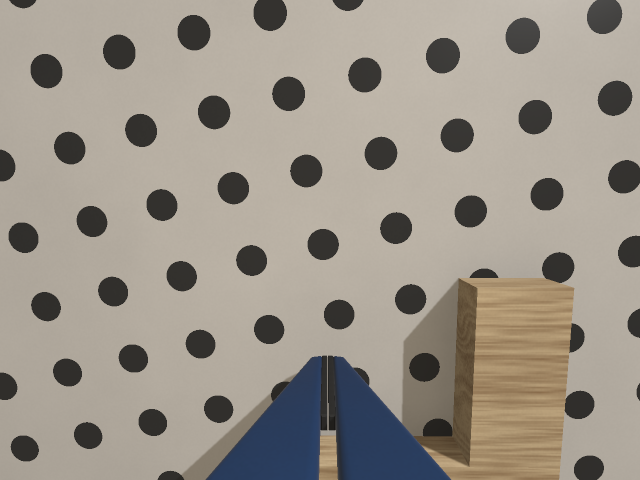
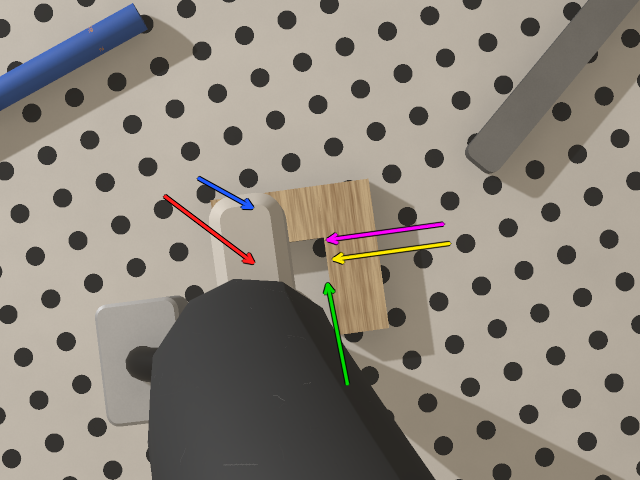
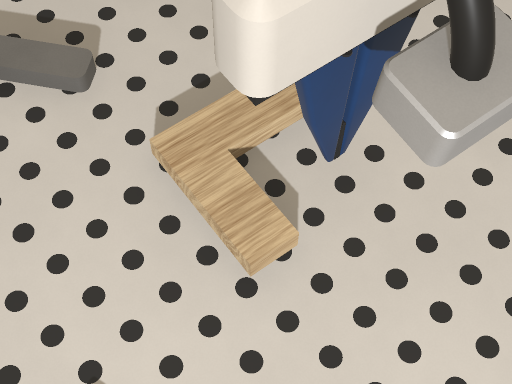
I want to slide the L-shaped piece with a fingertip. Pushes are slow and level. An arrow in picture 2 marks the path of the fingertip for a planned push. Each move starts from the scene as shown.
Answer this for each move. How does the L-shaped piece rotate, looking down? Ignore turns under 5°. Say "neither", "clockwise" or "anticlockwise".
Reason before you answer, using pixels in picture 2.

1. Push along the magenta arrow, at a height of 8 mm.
Center of mass: (317, 241)
Path: (442, 224) to (328, 239)
The line of the push goes through the center of mass.
That leaves almost no lever to turn it.
Answer: neither

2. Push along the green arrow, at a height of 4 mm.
Center of mass: (317, 241)
Path: (347, 384) to (327, 284)
Looking along the push, its line passes 1 mm right of the center of mass.
That leaves almost no lever to turn it.
Answer: neither
